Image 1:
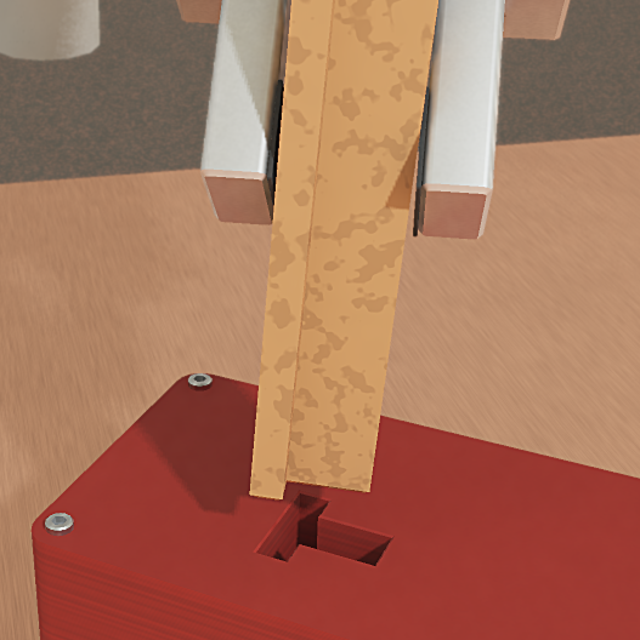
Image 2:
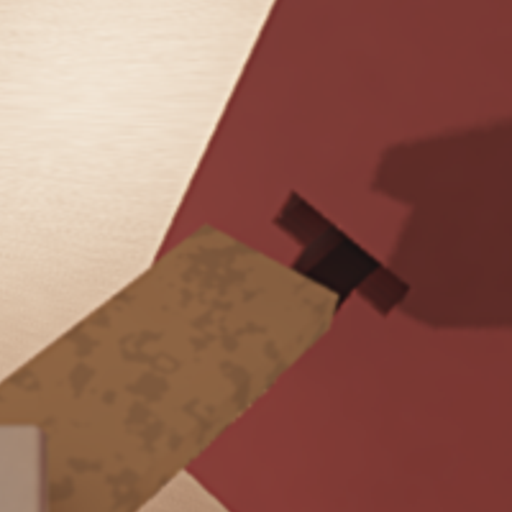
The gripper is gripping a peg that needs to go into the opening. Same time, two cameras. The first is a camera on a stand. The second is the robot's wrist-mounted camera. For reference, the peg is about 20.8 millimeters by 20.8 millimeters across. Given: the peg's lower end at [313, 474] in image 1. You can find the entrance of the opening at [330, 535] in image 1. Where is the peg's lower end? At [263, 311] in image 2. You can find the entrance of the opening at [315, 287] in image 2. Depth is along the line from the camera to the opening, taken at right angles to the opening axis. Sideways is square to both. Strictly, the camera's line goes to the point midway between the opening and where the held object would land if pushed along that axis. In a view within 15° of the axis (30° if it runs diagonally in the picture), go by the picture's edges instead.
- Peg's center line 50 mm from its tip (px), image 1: [341, 228]
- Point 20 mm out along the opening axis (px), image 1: [334, 445]
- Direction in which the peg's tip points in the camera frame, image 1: [-0.06, 0.87, 0.49]
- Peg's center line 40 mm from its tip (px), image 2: [64, 486]
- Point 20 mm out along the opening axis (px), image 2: [238, 355]
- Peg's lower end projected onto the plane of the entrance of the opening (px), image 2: [316, 266]
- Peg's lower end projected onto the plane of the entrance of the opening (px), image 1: [311, 535]
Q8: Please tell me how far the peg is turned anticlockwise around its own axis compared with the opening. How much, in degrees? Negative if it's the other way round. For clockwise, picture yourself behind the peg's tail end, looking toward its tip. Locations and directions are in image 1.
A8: 17
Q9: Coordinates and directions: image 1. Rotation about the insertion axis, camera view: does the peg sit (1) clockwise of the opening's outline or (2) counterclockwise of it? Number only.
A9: 2
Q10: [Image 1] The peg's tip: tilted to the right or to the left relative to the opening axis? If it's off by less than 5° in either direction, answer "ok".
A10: ok
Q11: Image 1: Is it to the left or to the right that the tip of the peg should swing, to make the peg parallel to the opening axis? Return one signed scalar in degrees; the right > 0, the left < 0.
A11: 3
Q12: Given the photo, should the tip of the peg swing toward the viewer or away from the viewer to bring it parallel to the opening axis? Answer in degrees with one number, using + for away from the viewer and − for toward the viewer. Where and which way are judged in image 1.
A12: -2
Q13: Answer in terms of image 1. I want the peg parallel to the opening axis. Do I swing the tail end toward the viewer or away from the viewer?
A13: Away
